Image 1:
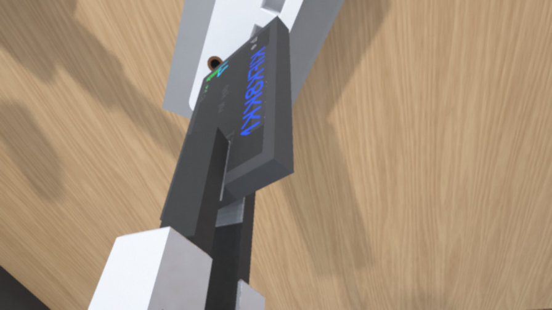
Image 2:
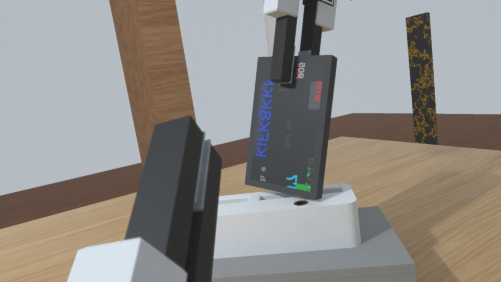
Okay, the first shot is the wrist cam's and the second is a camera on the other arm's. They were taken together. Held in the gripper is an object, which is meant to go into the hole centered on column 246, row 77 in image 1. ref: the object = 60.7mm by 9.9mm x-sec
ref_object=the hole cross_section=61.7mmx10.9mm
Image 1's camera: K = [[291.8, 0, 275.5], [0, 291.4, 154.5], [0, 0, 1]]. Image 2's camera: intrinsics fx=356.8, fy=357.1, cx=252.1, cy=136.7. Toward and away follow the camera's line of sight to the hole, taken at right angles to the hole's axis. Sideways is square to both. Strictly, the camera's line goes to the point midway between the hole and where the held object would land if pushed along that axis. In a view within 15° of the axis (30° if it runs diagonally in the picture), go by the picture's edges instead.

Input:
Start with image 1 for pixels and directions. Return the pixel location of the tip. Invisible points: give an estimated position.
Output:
(243, 55)

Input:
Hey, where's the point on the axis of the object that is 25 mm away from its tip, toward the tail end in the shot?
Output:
(239, 80)

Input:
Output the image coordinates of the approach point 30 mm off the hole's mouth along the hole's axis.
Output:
(237, 95)

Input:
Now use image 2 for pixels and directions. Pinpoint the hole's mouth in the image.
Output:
(300, 193)

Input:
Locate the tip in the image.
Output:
(281, 191)

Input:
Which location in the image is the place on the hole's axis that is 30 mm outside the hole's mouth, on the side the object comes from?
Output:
(295, 155)

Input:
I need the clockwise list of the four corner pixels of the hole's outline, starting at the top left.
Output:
(261, 195), (340, 186), (342, 191), (259, 200)

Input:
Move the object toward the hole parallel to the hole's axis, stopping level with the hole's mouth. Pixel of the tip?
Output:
(282, 197)

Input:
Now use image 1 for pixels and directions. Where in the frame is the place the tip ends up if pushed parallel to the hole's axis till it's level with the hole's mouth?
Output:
(244, 53)

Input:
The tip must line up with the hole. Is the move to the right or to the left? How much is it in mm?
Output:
Right, 8 mm

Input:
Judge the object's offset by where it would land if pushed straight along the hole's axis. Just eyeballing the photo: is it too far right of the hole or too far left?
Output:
It's too far left.

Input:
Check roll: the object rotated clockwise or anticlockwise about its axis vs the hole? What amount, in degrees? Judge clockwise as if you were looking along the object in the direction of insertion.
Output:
Clockwise, 28°

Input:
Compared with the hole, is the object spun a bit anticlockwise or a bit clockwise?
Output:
clockwise

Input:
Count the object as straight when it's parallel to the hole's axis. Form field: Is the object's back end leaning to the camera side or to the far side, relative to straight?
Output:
The back end leans 12° to the far side.

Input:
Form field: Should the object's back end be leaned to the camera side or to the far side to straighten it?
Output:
The back end should be leaned 12° to the camera side.

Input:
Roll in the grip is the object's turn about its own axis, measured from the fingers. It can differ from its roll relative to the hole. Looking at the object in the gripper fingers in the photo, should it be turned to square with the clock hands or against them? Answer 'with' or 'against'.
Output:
with

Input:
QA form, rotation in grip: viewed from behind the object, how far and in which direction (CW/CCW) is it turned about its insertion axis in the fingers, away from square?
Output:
19° CCW

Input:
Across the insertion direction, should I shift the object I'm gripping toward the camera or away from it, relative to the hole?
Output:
I should shift it away from the camera.

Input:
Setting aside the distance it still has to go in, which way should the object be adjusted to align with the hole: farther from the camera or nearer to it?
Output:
Farther

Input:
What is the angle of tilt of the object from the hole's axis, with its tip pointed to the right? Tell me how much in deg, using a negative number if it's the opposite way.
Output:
-11

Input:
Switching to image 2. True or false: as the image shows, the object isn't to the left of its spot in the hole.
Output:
False

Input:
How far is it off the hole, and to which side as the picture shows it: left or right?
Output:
14 mm to the left
